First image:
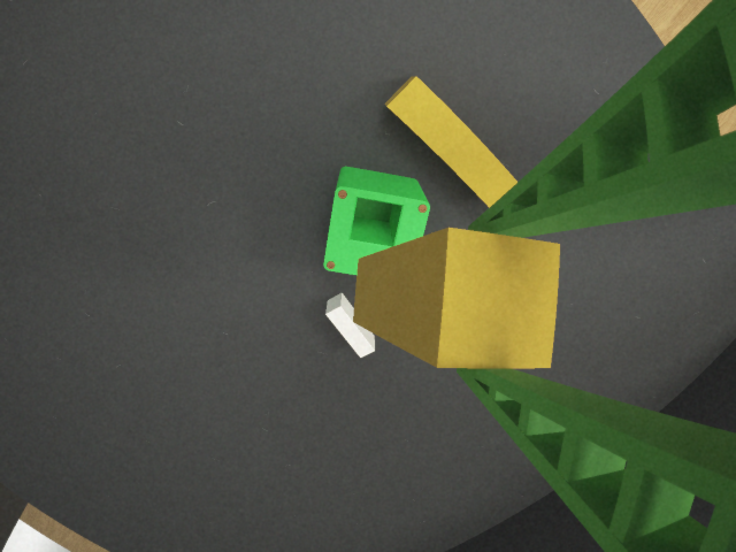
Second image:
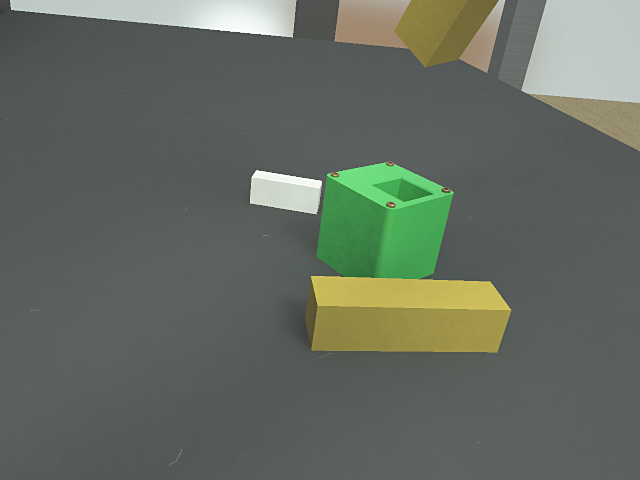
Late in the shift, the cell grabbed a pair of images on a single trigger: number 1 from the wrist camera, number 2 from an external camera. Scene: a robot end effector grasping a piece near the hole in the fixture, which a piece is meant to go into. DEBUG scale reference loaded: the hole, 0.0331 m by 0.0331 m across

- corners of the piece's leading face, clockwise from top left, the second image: [393, 31], [427, 25], [458, 59], [425, 67]
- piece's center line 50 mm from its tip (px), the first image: [416, 295]
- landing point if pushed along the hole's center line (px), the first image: [379, 225]

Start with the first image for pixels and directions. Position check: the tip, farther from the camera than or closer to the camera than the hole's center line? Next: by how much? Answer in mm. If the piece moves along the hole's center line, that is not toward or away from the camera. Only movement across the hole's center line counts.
farther, 2.4 mm

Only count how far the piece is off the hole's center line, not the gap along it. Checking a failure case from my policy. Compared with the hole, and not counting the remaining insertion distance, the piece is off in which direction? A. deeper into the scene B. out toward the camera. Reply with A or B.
A
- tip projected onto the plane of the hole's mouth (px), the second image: [398, 188]
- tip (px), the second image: [426, 45]
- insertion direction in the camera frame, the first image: [0.00, -0.45, 0.89]

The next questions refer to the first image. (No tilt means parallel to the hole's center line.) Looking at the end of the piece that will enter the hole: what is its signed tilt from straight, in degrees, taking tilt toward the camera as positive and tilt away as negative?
-27°
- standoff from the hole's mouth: 99.4 mm
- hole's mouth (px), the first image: [375, 223]
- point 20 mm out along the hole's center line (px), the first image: [376, 233]

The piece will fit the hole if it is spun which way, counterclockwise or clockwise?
clockwise

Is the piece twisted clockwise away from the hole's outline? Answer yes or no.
No
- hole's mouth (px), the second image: [402, 188]
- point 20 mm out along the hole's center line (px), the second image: [407, 162]

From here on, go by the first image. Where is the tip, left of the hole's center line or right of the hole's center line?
right

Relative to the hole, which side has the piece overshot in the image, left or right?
Right
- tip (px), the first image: [386, 292]
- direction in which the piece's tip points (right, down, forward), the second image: [-0.34, 0.53, 0.78]
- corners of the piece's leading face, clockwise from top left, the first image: [358, 258], [418, 264], [413, 326], [352, 322]
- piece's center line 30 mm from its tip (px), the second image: [451, 5]
